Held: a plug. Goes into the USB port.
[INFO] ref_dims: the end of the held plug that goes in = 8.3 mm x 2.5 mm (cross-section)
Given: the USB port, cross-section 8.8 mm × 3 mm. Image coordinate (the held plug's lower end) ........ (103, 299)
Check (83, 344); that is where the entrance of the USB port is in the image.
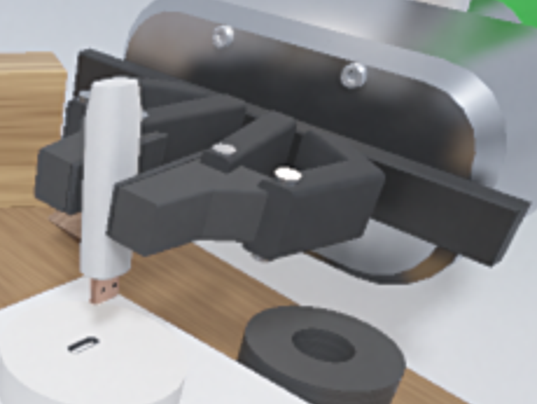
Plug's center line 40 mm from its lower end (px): (113, 119)
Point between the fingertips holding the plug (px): (90, 200)
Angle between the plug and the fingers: 88°
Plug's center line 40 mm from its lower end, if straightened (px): (130, 126)
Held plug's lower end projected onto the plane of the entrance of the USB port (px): (97, 342)

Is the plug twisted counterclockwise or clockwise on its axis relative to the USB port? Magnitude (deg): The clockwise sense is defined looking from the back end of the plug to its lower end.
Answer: Counterclockwise, 1°

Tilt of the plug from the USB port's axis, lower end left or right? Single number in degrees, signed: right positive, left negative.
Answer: 5

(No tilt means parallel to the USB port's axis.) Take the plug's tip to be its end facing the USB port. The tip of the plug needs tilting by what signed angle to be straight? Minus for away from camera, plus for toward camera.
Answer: -6°

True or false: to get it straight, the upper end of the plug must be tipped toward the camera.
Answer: True

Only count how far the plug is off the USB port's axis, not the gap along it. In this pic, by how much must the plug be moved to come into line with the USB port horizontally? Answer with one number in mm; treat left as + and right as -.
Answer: +3.0 mm

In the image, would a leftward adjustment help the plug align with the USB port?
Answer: Yes
